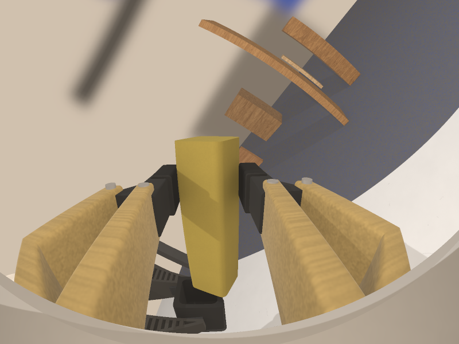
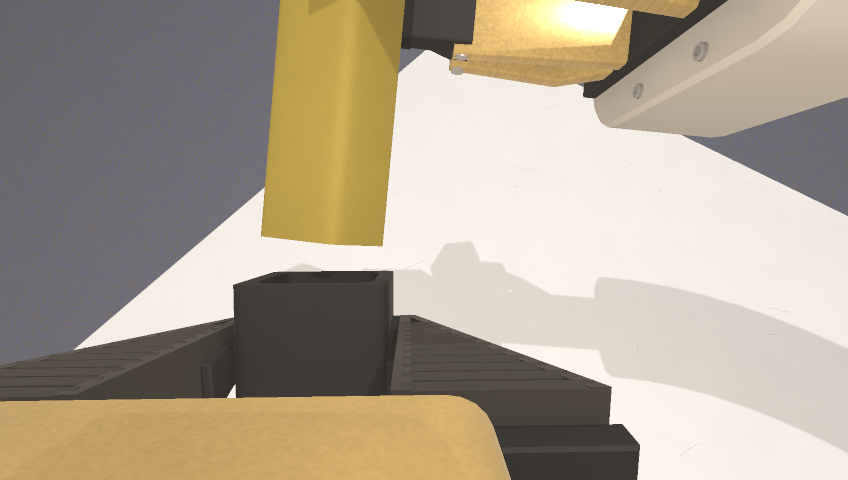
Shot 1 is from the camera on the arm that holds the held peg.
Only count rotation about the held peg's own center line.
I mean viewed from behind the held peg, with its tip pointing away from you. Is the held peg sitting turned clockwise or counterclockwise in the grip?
clockwise

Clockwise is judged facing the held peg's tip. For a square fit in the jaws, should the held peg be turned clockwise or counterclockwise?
clockwise

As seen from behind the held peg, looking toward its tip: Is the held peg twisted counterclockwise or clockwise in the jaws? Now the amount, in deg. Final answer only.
28.2° clockwise

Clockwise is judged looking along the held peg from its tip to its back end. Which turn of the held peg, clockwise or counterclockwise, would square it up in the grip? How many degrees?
28.2° clockwise
